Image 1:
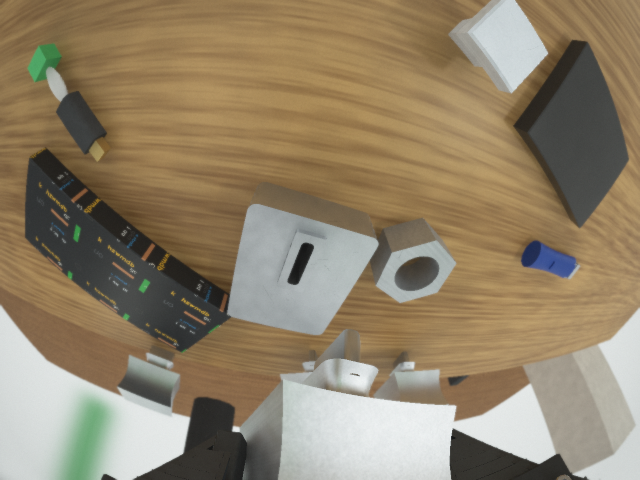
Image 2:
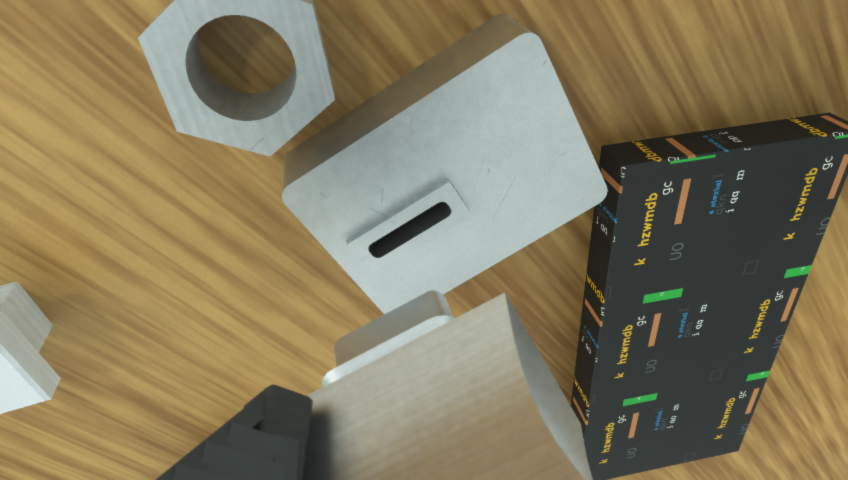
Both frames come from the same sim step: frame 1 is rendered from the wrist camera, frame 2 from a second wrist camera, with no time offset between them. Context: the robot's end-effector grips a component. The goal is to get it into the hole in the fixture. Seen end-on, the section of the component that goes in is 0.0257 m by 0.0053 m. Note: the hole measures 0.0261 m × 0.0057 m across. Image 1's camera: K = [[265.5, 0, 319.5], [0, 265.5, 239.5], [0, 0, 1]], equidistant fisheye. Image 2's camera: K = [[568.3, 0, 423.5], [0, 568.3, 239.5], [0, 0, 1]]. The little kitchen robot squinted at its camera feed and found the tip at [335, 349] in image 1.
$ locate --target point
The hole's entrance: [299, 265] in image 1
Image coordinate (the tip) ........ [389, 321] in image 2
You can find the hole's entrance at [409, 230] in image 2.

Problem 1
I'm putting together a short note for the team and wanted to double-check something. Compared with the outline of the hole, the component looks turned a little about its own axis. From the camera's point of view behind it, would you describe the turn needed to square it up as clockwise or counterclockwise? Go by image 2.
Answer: Counterclockwise
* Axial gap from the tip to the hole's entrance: 44.1 mm
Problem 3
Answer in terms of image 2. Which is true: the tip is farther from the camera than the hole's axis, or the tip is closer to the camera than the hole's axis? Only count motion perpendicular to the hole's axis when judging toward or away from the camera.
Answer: Closer
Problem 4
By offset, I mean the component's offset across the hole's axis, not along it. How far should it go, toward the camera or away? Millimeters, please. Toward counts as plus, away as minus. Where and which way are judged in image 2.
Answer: -8.4 mm
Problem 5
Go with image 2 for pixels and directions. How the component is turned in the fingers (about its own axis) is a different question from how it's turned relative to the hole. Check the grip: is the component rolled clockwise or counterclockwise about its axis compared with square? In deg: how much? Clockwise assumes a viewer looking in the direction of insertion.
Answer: 25° clockwise
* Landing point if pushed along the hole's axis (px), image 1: [329, 261]
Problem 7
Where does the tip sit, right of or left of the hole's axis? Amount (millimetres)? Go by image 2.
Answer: 10.1 mm left
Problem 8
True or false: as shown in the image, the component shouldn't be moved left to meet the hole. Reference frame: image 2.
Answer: True
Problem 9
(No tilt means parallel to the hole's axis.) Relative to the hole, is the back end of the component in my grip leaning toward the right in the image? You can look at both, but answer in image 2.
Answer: Yes
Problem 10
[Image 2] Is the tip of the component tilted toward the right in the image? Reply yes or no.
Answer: no
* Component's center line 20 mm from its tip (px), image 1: [332, 406]
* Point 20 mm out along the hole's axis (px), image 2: [422, 272]
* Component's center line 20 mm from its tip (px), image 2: [409, 400]
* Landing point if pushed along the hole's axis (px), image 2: [367, 214]
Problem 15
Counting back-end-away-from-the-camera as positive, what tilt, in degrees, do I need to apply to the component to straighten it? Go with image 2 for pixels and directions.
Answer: -5 degrees
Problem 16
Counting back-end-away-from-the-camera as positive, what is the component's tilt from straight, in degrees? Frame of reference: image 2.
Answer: 5 degrees
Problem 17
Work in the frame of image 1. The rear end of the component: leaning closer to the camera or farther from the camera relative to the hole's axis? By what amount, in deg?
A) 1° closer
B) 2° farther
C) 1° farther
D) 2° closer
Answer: D
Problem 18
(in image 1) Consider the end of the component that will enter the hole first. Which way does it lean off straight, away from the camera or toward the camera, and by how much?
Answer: Away from the camera, 2°
